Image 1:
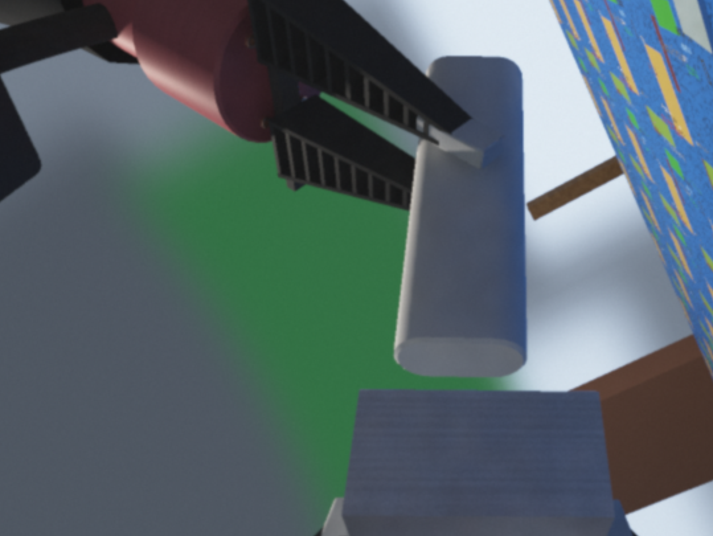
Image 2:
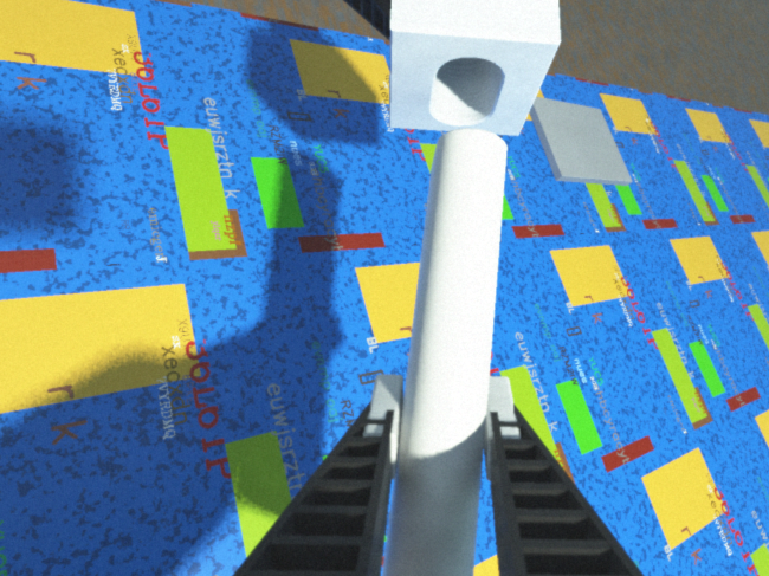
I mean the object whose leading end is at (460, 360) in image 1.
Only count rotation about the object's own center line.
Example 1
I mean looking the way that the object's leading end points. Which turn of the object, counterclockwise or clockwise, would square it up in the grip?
counterclockwise

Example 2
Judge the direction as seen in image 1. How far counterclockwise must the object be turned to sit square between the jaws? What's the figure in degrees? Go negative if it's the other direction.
-6

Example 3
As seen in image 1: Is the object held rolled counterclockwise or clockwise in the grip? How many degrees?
counterclockwise, 6 degrees

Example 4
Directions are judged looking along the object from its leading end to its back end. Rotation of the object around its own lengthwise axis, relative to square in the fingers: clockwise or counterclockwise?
counterclockwise
